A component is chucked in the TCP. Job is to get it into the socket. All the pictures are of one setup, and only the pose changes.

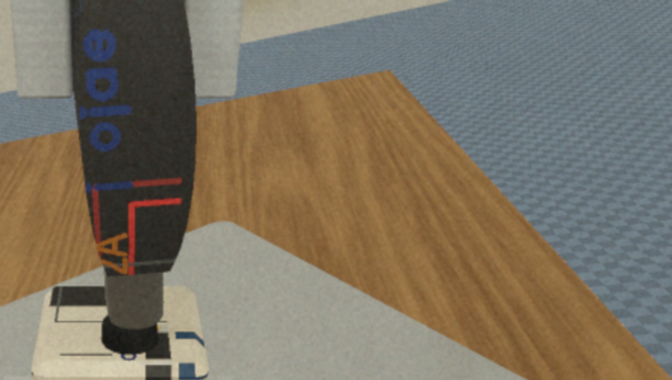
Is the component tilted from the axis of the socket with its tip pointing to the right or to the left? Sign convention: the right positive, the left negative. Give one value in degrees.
2

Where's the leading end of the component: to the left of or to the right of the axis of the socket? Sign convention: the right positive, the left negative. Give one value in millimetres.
1.0

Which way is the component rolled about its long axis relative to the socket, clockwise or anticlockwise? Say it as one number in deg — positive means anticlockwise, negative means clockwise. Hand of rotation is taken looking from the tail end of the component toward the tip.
5

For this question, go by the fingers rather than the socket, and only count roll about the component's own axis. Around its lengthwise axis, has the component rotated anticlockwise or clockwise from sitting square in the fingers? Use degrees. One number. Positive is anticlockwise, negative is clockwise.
5

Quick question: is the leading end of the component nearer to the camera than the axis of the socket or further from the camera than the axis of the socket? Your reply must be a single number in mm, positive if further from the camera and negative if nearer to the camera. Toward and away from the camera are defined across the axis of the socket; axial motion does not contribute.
1.5

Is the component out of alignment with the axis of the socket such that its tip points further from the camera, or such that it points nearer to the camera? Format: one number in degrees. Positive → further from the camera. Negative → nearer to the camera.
0

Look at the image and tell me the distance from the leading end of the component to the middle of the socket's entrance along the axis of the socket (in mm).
5.1 mm

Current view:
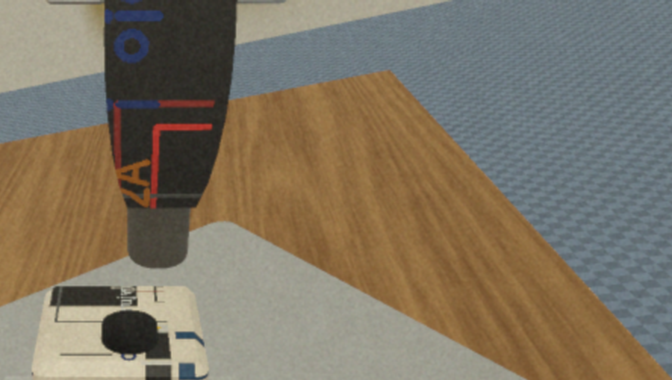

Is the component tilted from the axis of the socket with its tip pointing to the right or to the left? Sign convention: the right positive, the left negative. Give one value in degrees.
0

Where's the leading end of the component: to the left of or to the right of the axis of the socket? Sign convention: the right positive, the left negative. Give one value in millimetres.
5.6

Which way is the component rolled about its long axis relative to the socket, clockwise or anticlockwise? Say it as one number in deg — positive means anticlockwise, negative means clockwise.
-1

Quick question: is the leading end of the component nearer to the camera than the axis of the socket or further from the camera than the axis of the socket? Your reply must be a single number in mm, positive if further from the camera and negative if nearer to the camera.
-0.3

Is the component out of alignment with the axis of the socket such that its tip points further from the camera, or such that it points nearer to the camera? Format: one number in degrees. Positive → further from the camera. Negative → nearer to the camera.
4

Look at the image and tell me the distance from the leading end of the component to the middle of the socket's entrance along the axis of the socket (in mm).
21.0 mm

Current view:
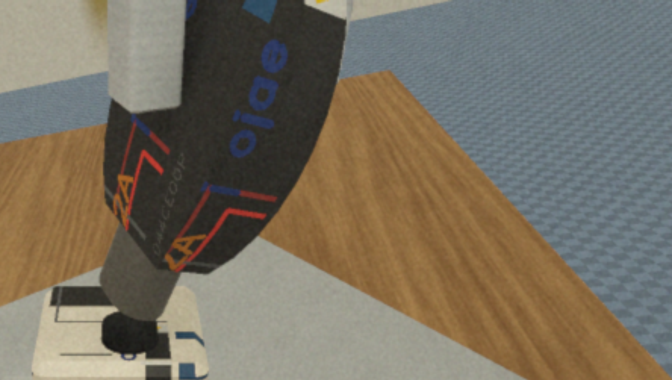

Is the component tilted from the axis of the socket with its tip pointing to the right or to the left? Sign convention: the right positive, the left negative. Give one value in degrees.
-20

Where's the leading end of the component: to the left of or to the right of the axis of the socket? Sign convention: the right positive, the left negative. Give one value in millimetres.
-0.1

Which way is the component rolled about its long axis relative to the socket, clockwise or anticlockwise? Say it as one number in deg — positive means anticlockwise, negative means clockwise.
24

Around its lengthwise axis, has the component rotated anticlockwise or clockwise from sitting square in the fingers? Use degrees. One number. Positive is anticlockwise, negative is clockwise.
1

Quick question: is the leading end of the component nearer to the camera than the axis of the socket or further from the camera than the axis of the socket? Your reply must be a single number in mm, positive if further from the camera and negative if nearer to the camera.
2.0

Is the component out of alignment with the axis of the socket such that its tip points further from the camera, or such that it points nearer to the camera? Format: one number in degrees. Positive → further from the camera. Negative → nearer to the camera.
0

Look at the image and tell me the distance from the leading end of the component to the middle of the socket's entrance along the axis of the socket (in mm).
7.7 mm
